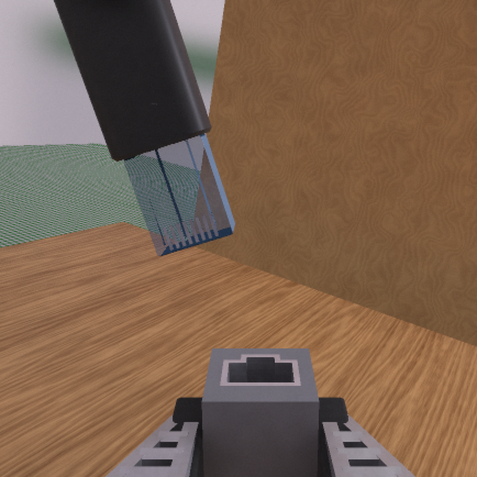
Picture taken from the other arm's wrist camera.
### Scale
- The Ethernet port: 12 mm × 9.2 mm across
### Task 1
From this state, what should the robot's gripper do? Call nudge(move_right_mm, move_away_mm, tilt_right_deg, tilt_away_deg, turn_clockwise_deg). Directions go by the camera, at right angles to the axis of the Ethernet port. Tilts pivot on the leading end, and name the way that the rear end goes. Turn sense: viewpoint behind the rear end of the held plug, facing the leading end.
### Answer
nudge(10.1, 10.3, 17, -2, 0)
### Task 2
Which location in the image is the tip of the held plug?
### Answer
(198, 240)
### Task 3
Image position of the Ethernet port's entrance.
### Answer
(260, 372)
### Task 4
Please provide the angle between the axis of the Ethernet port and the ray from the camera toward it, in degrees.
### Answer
61°
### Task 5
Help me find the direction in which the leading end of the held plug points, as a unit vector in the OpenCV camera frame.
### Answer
[0.30, 0.94, 0.18]
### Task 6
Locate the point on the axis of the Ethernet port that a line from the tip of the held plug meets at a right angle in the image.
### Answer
(260, 223)
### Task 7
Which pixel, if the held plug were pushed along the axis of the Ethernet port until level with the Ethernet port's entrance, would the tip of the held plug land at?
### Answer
(202, 406)
